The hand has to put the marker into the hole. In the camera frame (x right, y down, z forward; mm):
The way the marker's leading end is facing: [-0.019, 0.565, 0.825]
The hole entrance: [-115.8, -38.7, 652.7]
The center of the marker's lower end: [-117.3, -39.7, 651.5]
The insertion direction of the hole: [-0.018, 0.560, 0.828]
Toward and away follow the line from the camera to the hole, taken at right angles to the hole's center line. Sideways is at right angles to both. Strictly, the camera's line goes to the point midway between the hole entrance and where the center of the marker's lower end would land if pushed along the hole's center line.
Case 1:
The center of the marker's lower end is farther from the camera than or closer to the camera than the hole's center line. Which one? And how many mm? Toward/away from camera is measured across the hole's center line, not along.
Farther, 0.5 mm
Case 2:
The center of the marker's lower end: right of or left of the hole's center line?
Left
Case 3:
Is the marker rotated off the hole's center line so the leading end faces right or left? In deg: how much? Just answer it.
0 degrees
